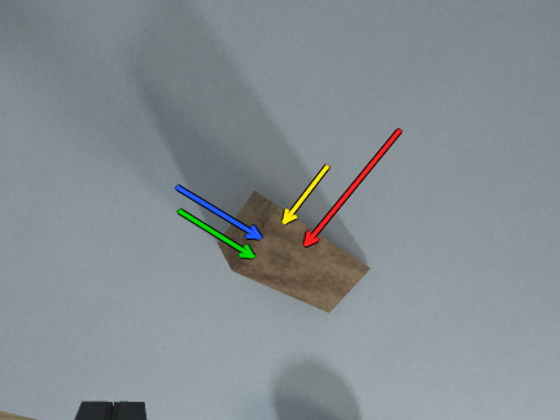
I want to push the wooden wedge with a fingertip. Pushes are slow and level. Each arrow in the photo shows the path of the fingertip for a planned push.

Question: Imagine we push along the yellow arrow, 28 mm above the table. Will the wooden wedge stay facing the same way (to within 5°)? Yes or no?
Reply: No

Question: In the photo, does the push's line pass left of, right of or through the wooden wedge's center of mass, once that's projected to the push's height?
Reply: Left of it

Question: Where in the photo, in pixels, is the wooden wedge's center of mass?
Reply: (285, 253)

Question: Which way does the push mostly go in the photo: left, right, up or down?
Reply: down

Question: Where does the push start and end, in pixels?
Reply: From (326, 166) to (284, 221)
